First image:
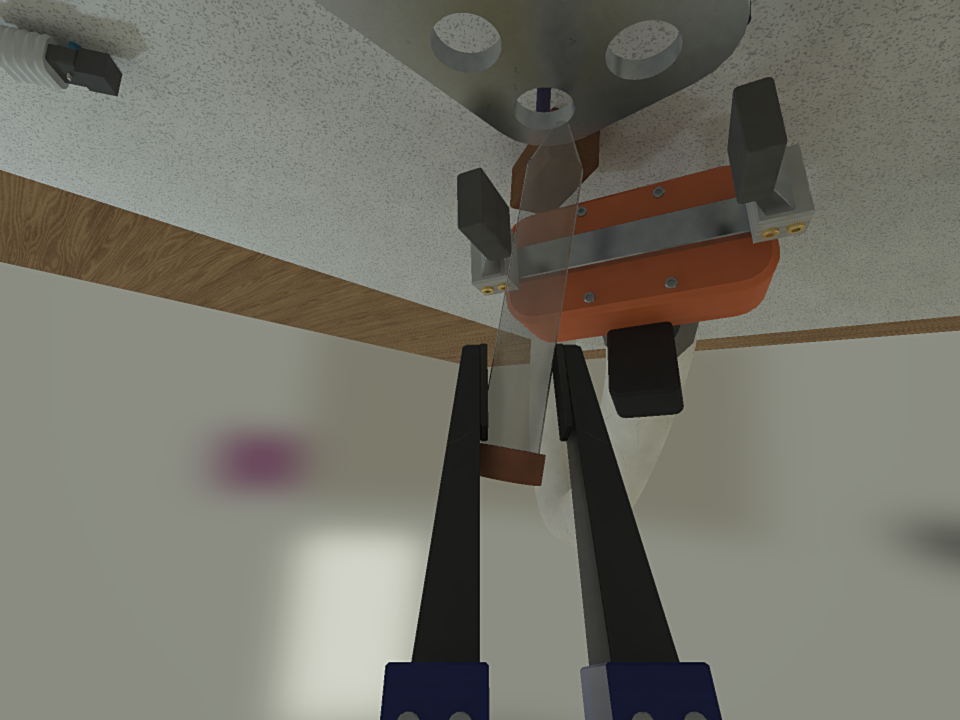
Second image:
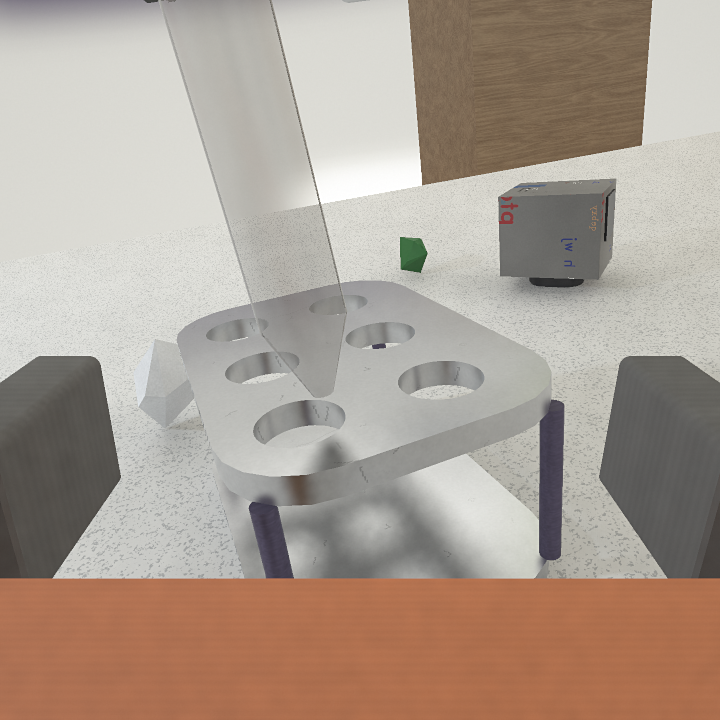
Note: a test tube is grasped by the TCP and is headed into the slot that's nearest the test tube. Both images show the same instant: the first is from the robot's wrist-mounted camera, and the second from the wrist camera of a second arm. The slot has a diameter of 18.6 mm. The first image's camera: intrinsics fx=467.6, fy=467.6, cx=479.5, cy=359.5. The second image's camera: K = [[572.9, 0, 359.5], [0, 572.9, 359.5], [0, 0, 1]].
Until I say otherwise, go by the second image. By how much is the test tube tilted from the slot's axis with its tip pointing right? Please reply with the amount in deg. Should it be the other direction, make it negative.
+5
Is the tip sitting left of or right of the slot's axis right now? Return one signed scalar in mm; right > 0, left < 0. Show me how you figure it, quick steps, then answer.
Tip at (323, 393), slot at (299, 422)
Gap along the axis ≈ 6.2 mm
Pushed straight in, it lands at (327, 420)
Its miss has a component of 28.2 px right
Scale that way ≈ 5.07 px/mm
Offset = 28.2 / 5.07 = 5.6 mm
So: +5.6
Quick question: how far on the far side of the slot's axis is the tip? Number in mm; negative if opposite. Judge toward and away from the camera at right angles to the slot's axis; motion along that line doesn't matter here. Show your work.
The second image: tip at (323, 393), slot at (299, 422)
The first image: tip at (562, 125), slot at (543, 109)
Let g be the gap along the axis, d the offset away from the second image's camera, and s the offset to the right in the second image
s ≈ 5.6 mm
In the second image it looks 4.6 mm out along the axis: 0.88 g + 0.48 d - 0.01 s = 4.6
In the first image it looks 4.1 mm out along the axis: 0.79 g - 0.54 d - 0.28 s = 4.1
Solving: g = 6.1 mm, d = -1.5 mm
So: -1.5
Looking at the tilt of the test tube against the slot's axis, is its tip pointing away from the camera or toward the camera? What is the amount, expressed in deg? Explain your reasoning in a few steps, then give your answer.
If it were straight, the test tube would be seen about 63° from end-on
It's seen about 67° from end-on
Its rear end leans 67 - 63 = 4° away from the camera, so its tip points toward the camera
So: toward, 4°
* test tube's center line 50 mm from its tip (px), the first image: (535, 283)
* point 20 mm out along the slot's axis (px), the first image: (540, 170)
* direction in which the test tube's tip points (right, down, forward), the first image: [0.18, -0.97, 0.16]
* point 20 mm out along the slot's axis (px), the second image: (281, 328)
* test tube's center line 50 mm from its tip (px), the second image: (248, 119)
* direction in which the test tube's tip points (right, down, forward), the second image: [0.22, 0.91, 0.36]
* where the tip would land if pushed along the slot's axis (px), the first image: (562, 106)
